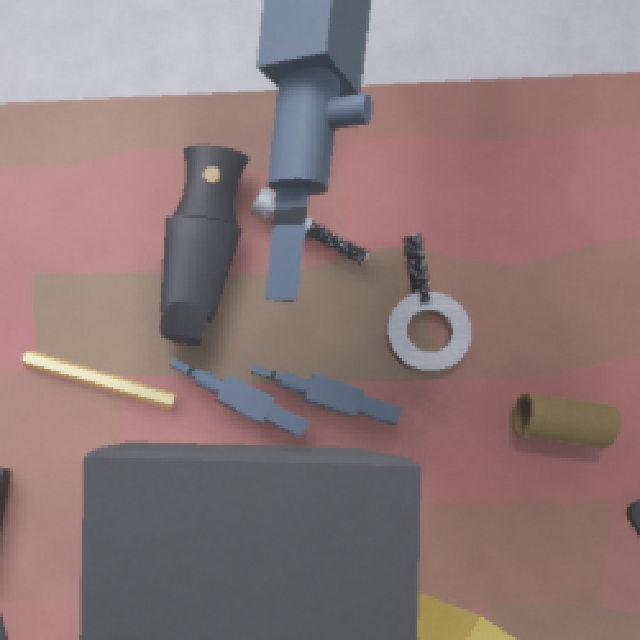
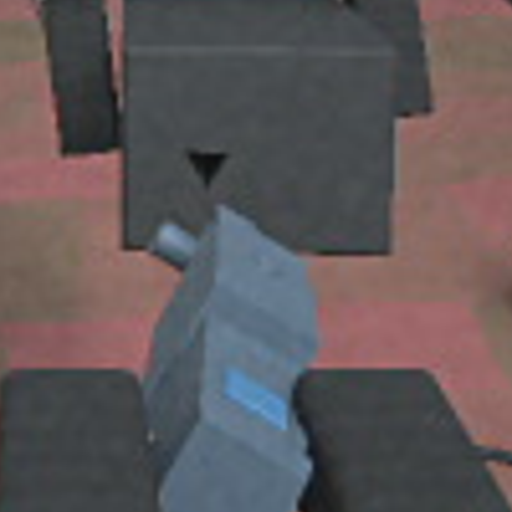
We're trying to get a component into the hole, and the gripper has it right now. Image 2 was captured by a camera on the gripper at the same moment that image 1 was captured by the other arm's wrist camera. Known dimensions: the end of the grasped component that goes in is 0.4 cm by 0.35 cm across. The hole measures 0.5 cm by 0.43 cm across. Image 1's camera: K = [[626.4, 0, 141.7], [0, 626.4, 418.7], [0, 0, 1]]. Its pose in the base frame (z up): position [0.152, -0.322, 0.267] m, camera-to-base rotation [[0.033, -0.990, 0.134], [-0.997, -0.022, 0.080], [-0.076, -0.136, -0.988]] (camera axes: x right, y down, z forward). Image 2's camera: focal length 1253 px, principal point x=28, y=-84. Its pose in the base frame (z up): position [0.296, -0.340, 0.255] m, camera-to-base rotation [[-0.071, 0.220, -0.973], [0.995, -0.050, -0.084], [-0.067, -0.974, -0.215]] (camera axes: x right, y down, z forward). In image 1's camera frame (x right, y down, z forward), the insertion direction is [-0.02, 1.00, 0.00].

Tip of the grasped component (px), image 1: x=284, y=300
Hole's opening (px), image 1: x=293, y=449
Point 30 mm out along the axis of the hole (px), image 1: x=298, y=188
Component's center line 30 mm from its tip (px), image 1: x=315, y=30
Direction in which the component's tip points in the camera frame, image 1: [-0.09, 0.99, 0.10]
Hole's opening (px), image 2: x=207, y=165
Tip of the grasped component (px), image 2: x=229, y=222
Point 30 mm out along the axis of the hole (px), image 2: x=227, y=257
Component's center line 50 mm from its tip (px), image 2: x=226, y=412
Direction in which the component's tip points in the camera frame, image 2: [0.16, 0.00, 0.99]
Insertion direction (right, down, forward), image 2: [0.08, -0.09, 0.99]
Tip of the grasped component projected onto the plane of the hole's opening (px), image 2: x=217, y=173
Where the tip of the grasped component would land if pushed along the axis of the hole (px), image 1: x=281, y=448
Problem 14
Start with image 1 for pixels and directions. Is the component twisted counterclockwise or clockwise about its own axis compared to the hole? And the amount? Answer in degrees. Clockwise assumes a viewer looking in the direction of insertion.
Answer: Can't tell exactly from this view: somewhere between 35° clockwise and 0°. A closer look or another angle would help.
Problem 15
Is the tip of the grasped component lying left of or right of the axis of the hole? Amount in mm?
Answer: Left, 1.3 mm
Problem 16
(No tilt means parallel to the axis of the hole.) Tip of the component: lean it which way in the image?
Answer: Right
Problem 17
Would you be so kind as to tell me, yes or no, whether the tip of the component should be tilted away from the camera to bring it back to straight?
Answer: No
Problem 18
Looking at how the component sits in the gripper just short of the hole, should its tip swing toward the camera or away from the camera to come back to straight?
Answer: Its tip should swing 5° toward the camera.
